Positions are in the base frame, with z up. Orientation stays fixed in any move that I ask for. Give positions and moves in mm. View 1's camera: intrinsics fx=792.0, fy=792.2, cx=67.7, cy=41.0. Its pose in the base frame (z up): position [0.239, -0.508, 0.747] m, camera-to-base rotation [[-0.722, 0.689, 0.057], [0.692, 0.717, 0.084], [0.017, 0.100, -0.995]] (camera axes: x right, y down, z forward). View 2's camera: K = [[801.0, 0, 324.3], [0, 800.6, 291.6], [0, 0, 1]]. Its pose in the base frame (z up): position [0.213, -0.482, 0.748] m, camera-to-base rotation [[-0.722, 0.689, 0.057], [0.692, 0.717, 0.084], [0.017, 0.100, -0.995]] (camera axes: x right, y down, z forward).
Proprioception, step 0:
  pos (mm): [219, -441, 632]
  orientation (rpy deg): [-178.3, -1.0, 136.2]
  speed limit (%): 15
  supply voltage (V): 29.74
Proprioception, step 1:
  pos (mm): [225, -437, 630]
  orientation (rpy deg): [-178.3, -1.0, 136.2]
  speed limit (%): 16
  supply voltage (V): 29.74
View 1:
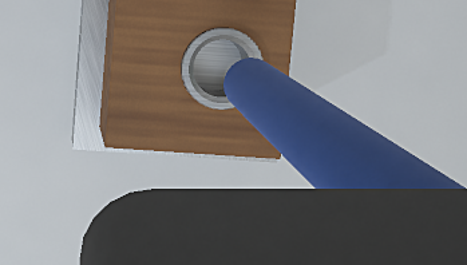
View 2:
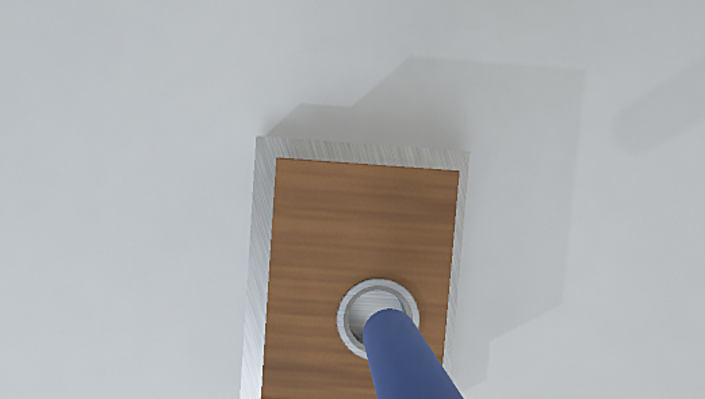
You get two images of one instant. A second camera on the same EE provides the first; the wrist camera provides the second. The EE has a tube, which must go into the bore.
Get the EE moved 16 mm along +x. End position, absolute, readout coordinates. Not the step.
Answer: [241, -437, 630]
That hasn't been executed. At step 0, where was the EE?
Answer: [219, -441, 632]
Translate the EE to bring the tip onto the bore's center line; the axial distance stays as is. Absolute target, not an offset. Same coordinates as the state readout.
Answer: [226, -437, 630]
